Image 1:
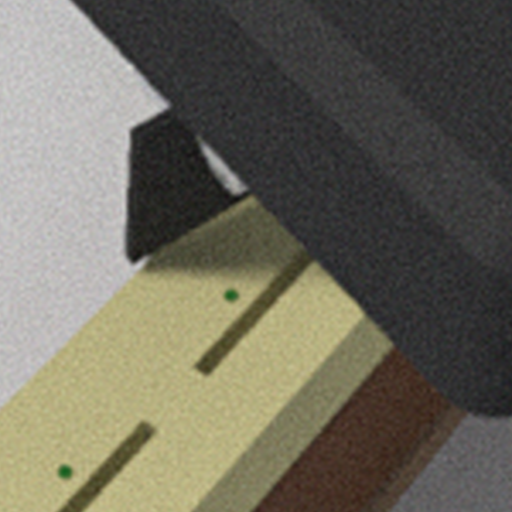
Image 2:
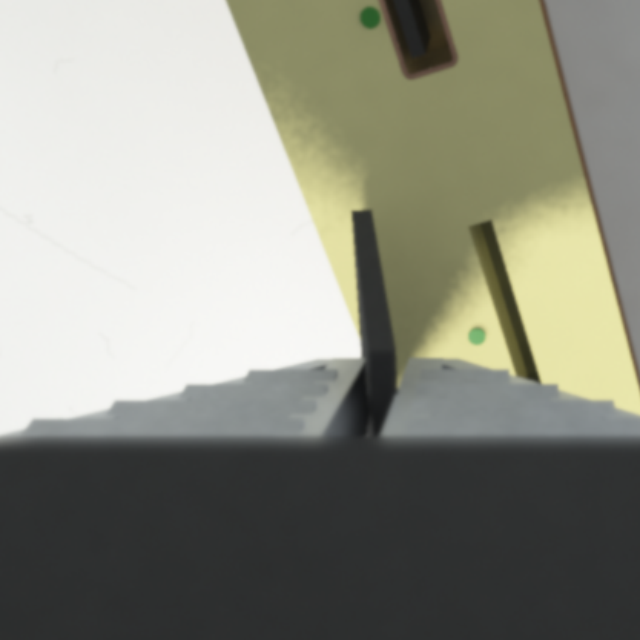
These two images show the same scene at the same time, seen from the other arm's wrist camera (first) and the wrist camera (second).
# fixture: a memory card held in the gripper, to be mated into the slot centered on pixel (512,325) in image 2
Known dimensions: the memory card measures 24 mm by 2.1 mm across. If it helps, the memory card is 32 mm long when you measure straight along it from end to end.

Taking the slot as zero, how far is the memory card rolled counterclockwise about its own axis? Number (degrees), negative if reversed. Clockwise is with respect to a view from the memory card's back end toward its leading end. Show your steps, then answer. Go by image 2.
Across its leading end, its midline runs from [358, 317] to [377, 316]
Matched to the slot, that would run from [358, 319] to [377, 313]
So it's rolled about 17° clockwise
Final answer: -17

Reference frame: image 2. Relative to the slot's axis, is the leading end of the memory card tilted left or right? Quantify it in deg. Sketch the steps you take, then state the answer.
Leading end at [368, 316]
20 mm back along its center line: [380, 409]
If it were straight, that would be at [345, 402]
The difference has a component of 35.2 px right
At about 11.02 px/mm, that's 35.2 / 11.02 = 3.2 mm
Its back end leans asin(3.2 / 20) = 9° that way, so its leading end points left
Final answer: left, 9°

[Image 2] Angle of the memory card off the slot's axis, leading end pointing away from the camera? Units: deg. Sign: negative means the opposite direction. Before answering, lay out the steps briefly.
Leading end at [368, 316]
20 mm back along its center line: [380, 409]
If it were straight, that would be at [345, 402]
The difference has a component of 4.8 px farther from the camera
At about 9.68 px/mm, that's 4.8 / 9.68 = 0.5 mm
Its back end leans asin(0.5 / 20) = 1° that way, so its leading end points closer to the camera
Final answer: -1

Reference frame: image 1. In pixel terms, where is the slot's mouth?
[255, 311]

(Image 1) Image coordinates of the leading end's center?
[200, 218]

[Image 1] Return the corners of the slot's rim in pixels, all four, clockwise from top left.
[300, 249], [316, 258], [207, 377], [191, 367]

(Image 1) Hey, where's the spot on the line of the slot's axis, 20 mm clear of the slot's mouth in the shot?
[260, 218]

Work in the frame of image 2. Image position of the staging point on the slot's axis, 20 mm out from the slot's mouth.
[516, 410]

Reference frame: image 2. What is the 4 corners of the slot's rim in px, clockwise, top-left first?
[468, 226], [491, 219], [552, 416], [530, 421]

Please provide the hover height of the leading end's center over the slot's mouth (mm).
2.5 mm

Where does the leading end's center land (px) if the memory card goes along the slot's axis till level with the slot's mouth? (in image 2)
[370, 308]

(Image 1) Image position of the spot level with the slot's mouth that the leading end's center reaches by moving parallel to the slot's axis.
[200, 229]
